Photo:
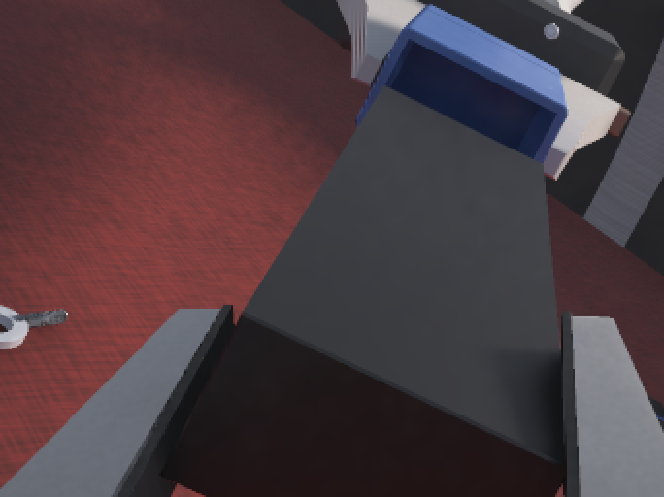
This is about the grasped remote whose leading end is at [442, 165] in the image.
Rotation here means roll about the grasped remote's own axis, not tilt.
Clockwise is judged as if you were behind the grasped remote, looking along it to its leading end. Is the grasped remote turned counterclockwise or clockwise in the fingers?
clockwise
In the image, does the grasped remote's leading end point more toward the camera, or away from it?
away
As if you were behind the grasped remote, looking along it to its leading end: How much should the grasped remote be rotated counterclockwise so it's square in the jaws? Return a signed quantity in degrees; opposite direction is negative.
26
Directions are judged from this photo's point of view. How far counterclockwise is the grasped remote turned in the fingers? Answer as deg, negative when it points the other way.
-26
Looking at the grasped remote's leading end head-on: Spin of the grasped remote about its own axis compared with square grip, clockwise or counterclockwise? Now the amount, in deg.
counterclockwise, 26°
